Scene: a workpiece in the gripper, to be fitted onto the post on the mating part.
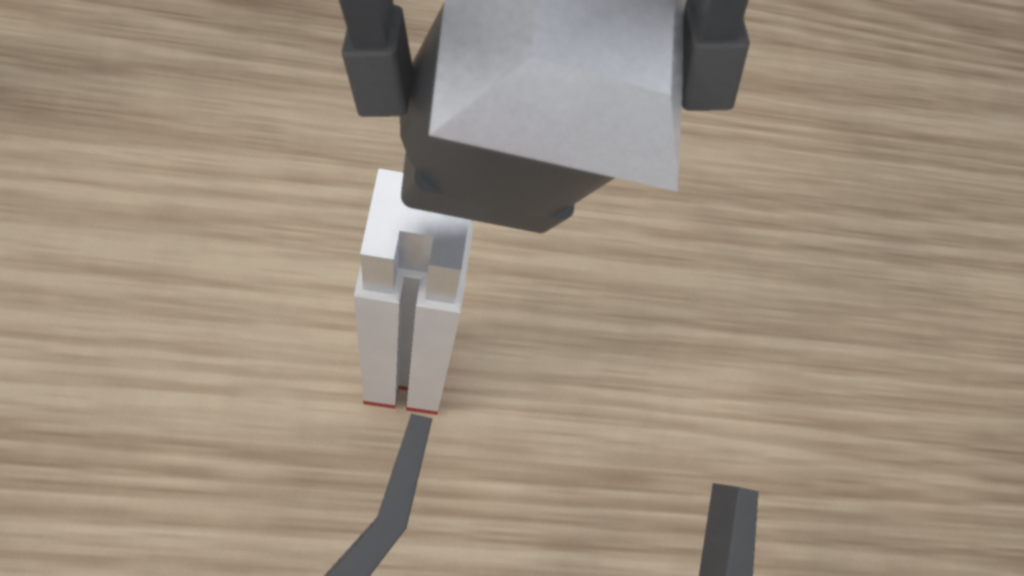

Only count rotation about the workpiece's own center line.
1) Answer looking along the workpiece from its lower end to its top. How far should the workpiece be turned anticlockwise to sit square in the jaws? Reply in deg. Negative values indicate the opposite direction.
-5.2
